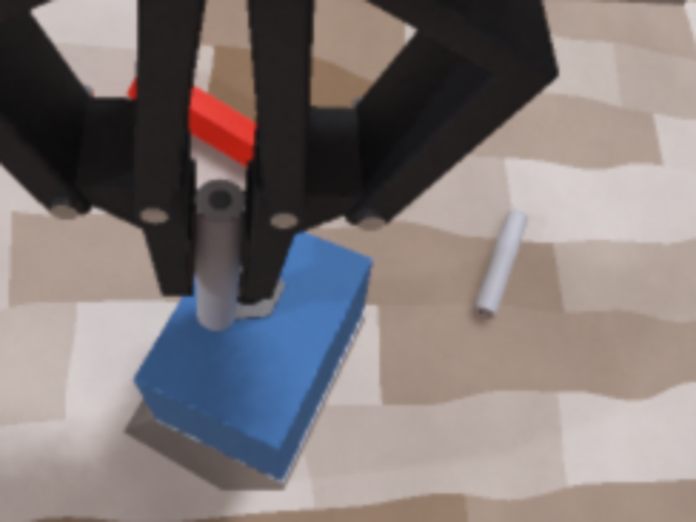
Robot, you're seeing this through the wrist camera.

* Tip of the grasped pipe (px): (216, 312)
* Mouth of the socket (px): (248, 287)
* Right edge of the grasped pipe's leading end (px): (235, 309)
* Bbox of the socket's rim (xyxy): [228, 270, 268, 305]
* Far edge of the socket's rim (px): (245, 270)
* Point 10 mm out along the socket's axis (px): (246, 270)
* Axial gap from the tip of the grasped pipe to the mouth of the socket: 2 mm

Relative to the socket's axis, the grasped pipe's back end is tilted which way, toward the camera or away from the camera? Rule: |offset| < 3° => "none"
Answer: none

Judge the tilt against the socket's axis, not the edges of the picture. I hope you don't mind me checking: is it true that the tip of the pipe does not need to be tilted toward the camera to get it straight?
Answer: No

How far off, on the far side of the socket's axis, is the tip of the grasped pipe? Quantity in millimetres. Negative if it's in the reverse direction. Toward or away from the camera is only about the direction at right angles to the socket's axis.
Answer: -7

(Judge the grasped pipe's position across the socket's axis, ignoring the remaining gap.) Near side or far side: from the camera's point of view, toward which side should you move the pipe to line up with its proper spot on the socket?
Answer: Far side

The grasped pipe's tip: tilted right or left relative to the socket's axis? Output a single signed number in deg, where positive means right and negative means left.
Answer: -6.4

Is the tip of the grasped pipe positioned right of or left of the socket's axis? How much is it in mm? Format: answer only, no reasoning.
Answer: 10 mm left

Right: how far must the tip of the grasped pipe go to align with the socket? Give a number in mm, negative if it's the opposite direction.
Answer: +10
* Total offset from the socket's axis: 12 mm
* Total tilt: 6.8°
